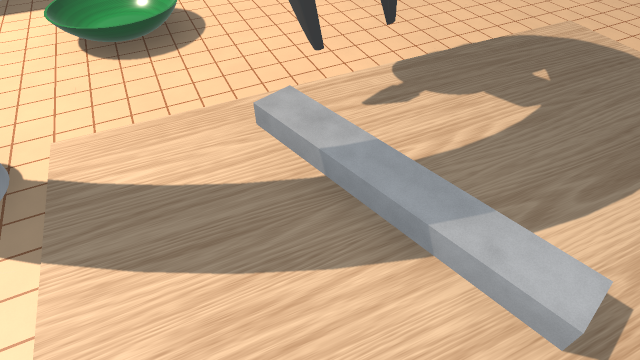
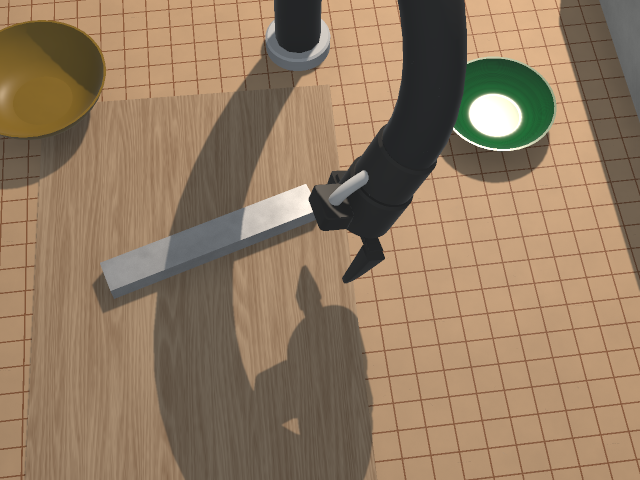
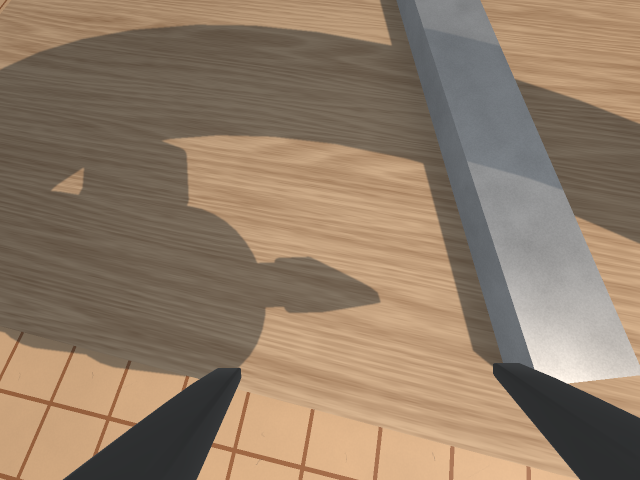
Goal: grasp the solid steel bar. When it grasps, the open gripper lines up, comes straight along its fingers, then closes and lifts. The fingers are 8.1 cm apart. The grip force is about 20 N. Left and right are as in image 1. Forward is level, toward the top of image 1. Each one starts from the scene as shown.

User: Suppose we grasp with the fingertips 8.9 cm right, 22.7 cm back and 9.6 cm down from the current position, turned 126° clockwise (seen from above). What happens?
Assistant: A finger hits the table on the way in.

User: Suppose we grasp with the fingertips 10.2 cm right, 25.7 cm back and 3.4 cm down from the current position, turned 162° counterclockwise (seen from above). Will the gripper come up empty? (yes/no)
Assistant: yes

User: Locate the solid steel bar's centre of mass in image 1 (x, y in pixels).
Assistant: (390, 183)
